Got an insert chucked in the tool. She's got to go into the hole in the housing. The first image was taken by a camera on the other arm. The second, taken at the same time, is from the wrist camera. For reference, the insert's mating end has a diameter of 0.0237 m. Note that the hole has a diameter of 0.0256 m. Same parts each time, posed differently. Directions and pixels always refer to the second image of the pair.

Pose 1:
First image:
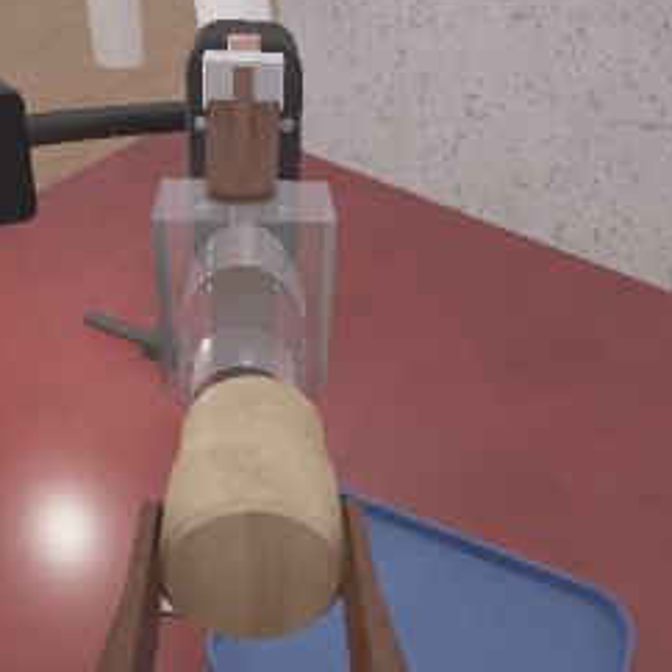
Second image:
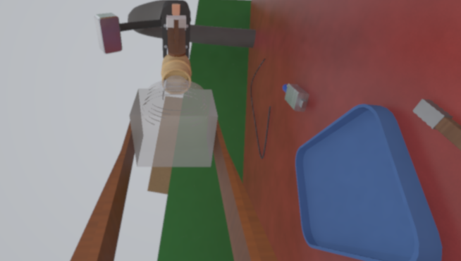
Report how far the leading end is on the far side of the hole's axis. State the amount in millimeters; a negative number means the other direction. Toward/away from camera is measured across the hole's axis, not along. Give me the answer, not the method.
-2.2

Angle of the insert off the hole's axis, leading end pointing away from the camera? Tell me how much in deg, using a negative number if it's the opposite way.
0
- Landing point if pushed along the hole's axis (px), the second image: [176, 80]

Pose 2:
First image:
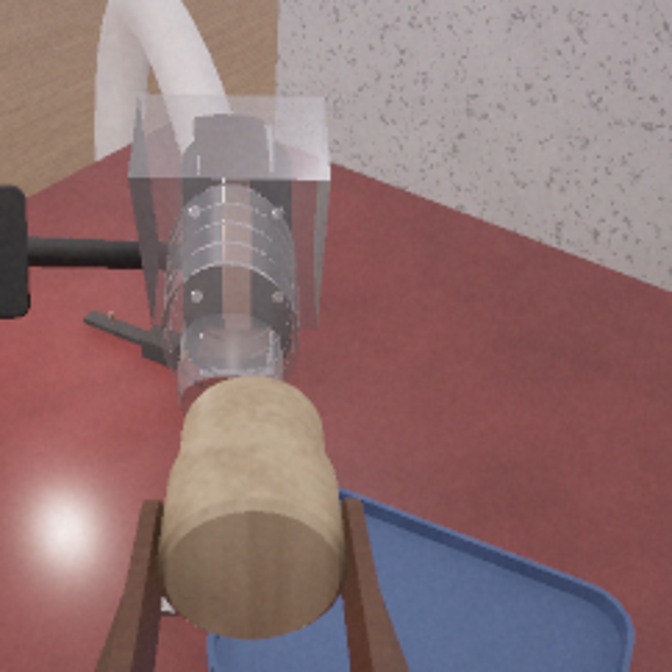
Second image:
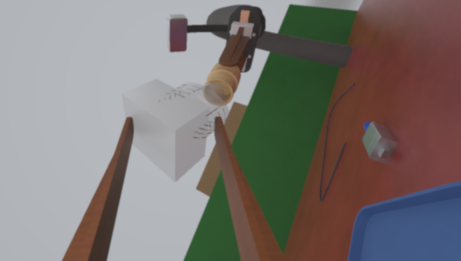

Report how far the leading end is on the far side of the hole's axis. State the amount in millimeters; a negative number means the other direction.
-5.0
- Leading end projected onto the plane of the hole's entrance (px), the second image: [217, 88]

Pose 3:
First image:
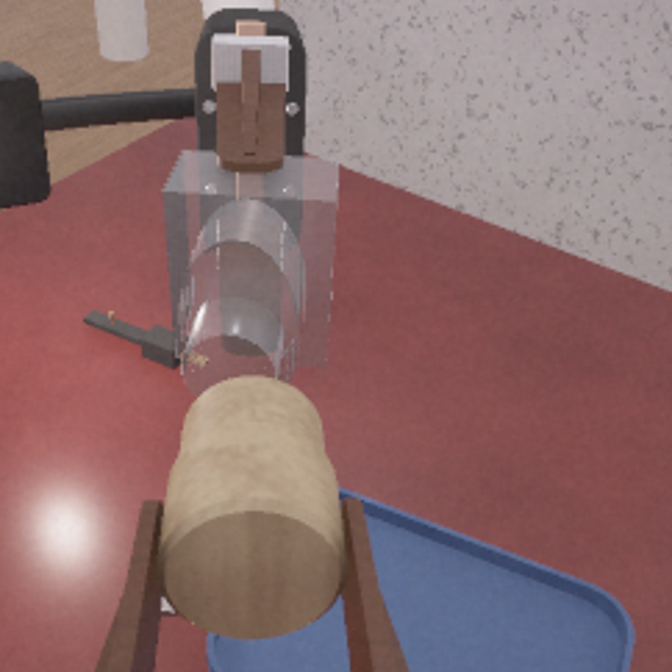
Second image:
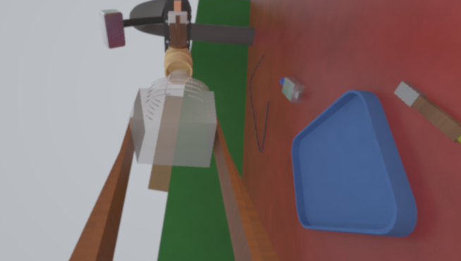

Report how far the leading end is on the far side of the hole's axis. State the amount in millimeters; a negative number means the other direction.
-5.7

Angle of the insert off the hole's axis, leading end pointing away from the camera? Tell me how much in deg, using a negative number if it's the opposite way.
-6
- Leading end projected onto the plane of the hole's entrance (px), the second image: [179, 67]

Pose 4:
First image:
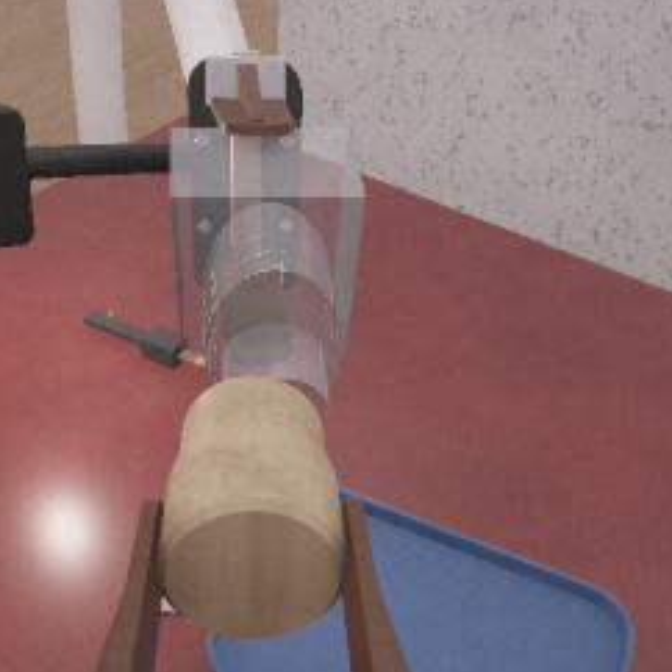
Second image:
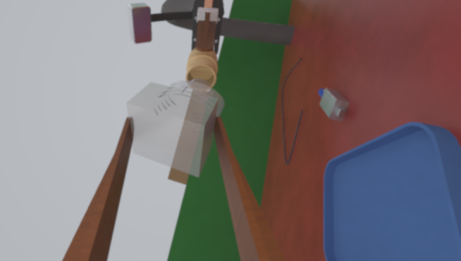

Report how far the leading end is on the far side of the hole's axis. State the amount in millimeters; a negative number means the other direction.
+5.6

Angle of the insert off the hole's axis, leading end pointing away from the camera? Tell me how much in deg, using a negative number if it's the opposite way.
+3
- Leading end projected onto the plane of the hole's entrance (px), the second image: [201, 83]
